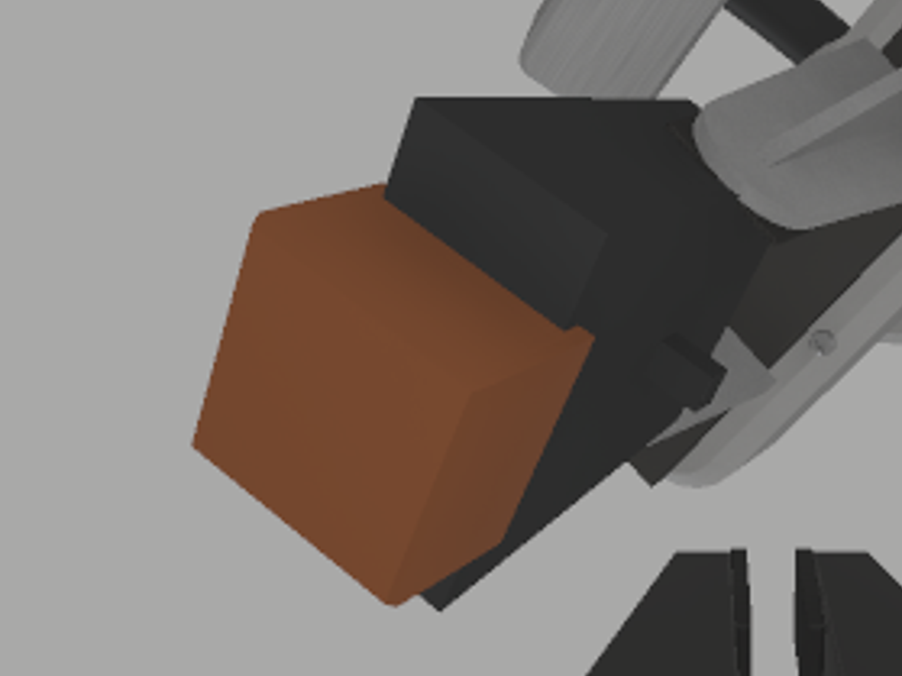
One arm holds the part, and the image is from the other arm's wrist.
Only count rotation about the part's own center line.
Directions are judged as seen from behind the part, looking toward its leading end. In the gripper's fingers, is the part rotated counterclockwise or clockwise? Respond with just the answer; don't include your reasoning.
clockwise
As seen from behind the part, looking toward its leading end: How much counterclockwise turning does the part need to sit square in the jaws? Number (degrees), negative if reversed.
14
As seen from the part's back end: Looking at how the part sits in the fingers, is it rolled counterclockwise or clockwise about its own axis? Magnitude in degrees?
14° clockwise
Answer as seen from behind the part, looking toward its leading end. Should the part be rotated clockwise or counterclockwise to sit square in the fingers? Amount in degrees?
14° counterclockwise
